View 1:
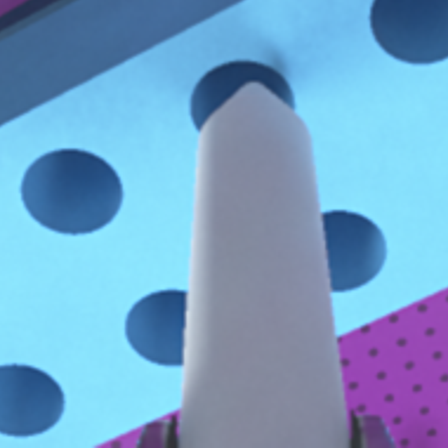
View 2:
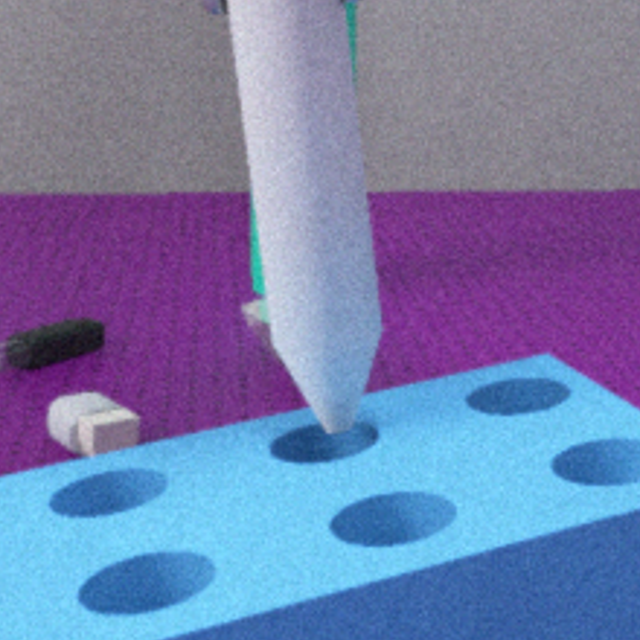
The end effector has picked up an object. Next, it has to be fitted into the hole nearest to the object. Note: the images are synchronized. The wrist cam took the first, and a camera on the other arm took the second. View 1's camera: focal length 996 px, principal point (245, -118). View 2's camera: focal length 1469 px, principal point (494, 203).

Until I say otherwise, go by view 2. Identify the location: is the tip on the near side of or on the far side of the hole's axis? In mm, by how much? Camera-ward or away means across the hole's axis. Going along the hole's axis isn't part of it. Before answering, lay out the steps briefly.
View 2: tip at (339, 428), hole at (324, 441)
View 1: tip at (253, 94), hole at (242, 107)
Let g be the gap along the axis, d the offset away from view 2's camera, and s the offset to the right in view 2
s ≈ 3.2 mm
In view 2 it looks 2.2 mm out along the axis: 0.93 g + 0.36 d = 2.2
In view 1 it looks -2.6 mm out along the axis: 0.52 g - 0.82 d - 0.22 s = -2.6
Solving: g = 1.2 mm, d = 3.1 mm
Answer: 3.1 mm to the far side
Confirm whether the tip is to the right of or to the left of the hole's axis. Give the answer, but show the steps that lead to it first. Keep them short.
Tip at (339, 428), hole at (324, 441)
Gap along the axis ≈ 1.2 mm
Pushed straight in, it lands at (339, 433)
Its miss has a component of 16.3 px right
Scale that way ≈ 5.08 px/mm
Offset = 16.3 / 5.08 = 3.2 mm
Answer: Right
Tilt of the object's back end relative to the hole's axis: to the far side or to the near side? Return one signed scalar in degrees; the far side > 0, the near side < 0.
0
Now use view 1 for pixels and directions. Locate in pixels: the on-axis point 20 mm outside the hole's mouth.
(243, 164)
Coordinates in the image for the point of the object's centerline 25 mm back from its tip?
(255, 166)
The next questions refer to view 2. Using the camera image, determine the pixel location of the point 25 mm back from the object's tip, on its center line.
(324, 308)
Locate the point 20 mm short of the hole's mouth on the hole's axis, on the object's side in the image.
(312, 345)
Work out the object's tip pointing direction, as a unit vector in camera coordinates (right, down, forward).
[0.09, 0.97, 0.22]
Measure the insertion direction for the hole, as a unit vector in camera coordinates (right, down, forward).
[0.09, 0.97, 0.22]
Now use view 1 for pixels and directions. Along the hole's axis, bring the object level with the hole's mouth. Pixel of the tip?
(253, 90)
